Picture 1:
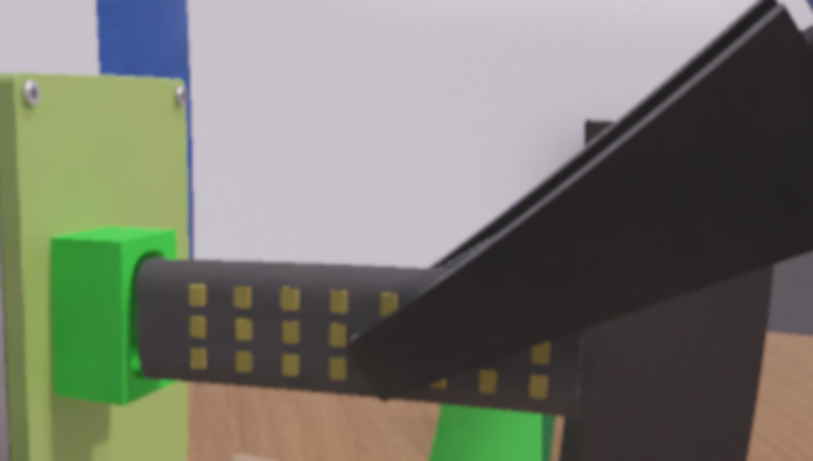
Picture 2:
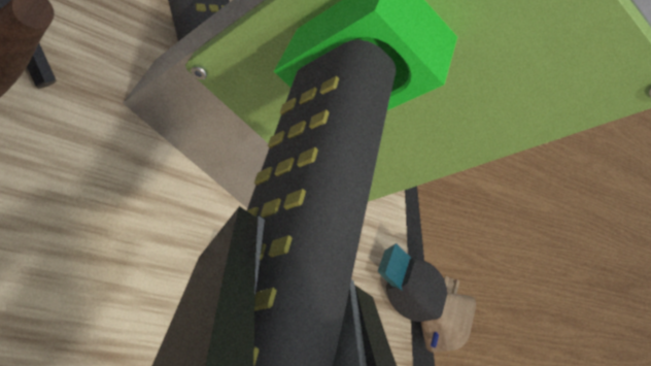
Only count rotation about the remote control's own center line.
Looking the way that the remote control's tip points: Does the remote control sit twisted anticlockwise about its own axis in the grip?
No
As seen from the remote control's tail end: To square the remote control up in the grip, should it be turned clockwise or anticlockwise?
Anticlockwise
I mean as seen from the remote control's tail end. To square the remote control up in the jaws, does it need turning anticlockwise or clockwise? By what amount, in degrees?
14 deg anticlockwise
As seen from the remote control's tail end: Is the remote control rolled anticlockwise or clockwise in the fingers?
Clockwise
